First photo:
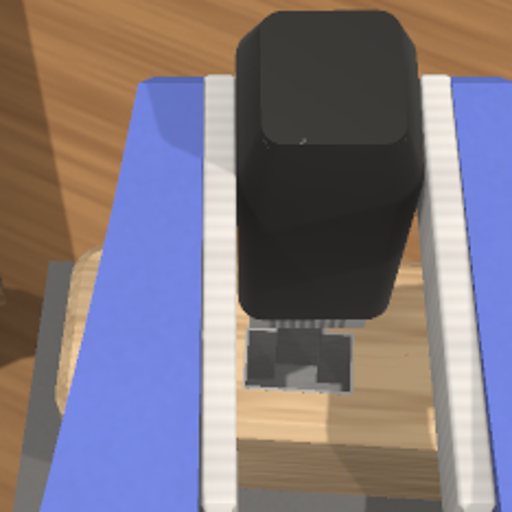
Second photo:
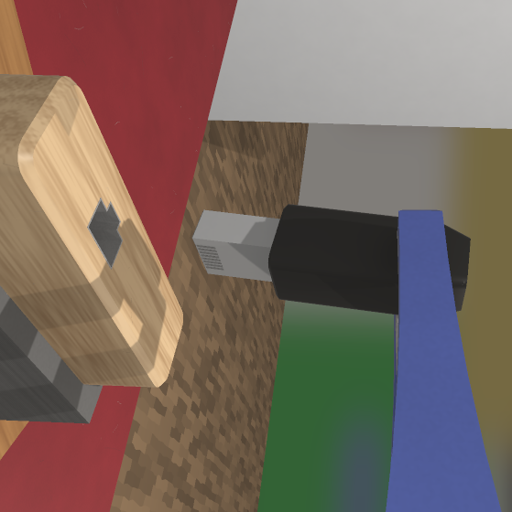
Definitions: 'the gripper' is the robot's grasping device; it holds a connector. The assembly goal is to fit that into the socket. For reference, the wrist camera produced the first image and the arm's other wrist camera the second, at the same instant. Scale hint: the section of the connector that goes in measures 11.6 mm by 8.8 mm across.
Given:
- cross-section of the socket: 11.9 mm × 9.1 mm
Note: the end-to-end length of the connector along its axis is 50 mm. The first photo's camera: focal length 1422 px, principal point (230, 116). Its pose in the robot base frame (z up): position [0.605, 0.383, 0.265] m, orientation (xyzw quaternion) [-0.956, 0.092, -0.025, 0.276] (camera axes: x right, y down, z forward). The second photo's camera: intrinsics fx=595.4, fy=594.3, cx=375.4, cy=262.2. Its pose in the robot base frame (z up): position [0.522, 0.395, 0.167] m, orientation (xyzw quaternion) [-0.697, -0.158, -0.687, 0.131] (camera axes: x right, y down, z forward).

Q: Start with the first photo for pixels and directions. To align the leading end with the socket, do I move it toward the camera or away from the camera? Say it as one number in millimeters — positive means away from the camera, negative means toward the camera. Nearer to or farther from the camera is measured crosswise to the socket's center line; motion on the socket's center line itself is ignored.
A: +1.1
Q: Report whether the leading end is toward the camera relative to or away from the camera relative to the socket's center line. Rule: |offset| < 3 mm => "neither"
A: neither
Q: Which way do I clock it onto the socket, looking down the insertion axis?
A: Clockwise
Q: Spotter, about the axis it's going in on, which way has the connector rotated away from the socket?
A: Counterclockwise
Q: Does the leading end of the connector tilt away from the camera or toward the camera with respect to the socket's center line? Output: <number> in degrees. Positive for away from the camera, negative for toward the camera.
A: +6
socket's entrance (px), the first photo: (298, 360)
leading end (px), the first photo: (306, 298)
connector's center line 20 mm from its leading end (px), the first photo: (314, 227)
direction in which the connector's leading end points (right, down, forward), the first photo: [0.01, 0.43, 0.90]
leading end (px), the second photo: (204, 242)
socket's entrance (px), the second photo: (105, 234)
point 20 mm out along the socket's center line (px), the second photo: (209, 237)
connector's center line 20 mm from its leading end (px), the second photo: (307, 255)
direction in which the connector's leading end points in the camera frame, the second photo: [-0.99, -0.12, 0.09]
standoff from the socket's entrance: 19.4 mm
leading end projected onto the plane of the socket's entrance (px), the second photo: (104, 239)
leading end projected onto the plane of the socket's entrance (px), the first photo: (298, 370)
